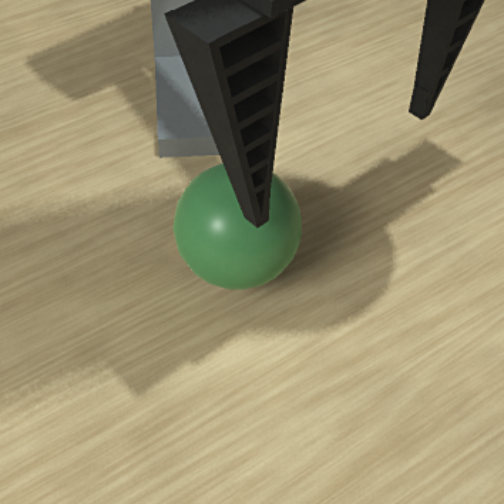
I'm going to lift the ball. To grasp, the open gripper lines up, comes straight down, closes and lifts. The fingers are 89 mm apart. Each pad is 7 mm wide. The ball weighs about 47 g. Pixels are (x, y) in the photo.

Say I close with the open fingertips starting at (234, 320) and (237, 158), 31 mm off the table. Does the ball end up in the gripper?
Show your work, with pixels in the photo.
Way in: clear.
The fingers overlap it by 22 mm from their tips.
Width at the pads: 51 mm
Once gripped, the pads press on it about 10° from head-on.
Weight: about 47 g
Center of mass: (237, 225), 1 mm horizontally from the middle of where it's gripped
The pads can hold that.
Answer: Yes.
